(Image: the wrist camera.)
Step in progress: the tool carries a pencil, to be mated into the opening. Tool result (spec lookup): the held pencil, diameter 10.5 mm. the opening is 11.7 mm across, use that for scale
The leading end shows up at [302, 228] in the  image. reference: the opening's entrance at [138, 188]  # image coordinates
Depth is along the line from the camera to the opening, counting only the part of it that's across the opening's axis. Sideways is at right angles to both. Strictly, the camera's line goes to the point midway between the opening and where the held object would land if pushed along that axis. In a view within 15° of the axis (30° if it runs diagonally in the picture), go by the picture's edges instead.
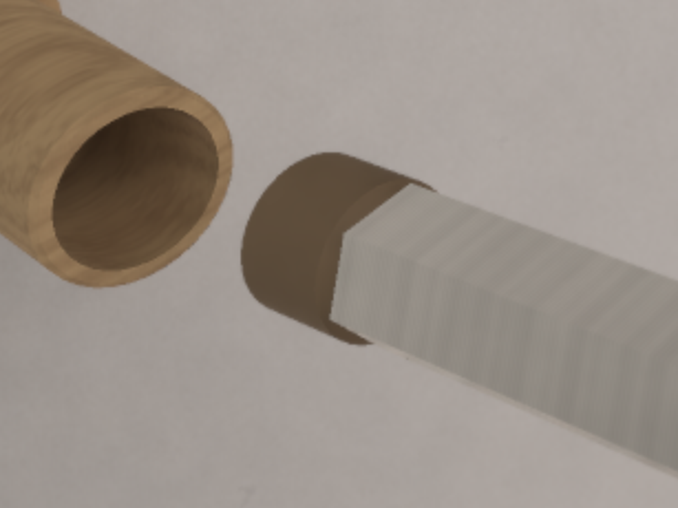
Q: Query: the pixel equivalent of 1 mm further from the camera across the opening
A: 12.0

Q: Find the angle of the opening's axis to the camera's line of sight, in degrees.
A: 38

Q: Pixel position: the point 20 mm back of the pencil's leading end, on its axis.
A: [519, 315]

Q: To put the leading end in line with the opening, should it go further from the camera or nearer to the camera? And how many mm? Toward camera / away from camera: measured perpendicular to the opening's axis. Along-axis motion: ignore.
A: 1.3 mm nearer

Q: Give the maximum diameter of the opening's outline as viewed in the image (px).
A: 188

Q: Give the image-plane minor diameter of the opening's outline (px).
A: 137

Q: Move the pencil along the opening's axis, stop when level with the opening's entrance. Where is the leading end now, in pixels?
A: [185, 154]

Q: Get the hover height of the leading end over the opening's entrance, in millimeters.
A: 14.1

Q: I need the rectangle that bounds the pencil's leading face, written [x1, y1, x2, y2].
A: [244, 163, 356, 293]
